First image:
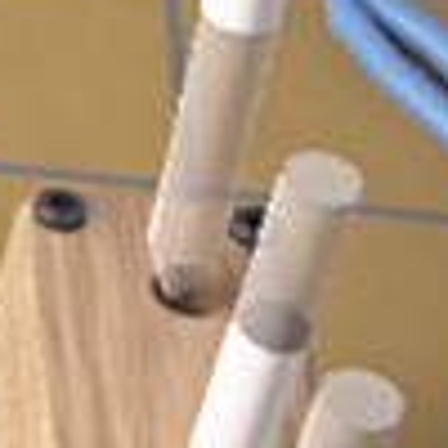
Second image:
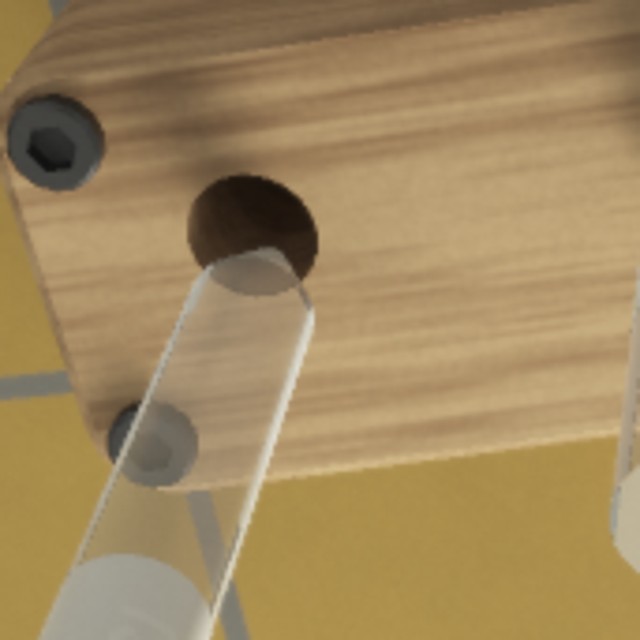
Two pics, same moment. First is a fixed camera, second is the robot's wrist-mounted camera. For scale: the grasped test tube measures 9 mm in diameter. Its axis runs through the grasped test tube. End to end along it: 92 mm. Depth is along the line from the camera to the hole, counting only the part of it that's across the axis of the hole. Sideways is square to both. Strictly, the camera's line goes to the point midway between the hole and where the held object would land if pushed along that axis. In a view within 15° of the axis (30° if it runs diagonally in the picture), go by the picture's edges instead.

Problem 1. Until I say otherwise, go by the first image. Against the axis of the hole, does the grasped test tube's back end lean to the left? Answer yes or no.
Yes
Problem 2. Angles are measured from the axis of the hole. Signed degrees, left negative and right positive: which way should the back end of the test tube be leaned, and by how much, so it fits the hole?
+3°
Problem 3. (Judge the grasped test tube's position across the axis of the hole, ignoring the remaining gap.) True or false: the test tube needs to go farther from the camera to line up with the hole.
True
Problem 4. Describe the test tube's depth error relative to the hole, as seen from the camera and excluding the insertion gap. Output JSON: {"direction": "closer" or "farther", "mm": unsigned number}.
{"direction": "closer", "mm": 1.5}
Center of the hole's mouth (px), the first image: [188, 291]
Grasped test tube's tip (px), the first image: [173, 293]
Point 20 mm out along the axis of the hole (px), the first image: [225, 173]
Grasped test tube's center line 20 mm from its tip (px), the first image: [202, 173]
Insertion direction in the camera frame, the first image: [-0.09, 0.70, 0.71]
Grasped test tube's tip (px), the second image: [270, 261]
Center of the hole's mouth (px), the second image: [252, 236]
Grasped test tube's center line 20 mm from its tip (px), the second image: [219, 396]
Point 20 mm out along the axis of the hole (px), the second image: [198, 356]
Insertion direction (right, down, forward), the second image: [0.00, -0.54, 0.84]
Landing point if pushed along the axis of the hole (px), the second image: [271, 260]
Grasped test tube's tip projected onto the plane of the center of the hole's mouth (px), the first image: [173, 294]
